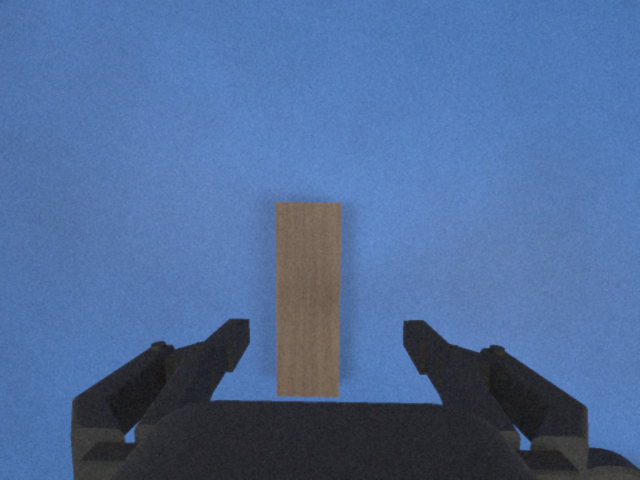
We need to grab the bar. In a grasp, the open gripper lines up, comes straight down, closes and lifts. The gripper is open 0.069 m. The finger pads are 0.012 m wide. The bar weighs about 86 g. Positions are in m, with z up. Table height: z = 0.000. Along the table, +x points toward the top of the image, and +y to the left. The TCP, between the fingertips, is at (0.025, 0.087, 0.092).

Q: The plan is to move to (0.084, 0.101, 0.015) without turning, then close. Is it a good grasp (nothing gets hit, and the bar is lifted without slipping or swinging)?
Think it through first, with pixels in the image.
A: Open fingertips: (256, 204) and (357, 204)
Their height above the table: 0.015 m
Way in: clear.
The fingers overlap it by 0.009 m from their tips.
Width at the pads: 0.042 m
Once gripped, the pads press on it head-on.
Weight: about 86 g
Center of mass: (309, 297), 0.065 m horizontally from the middle of where it's gripped
The pads can hold that.
Answer: Yes
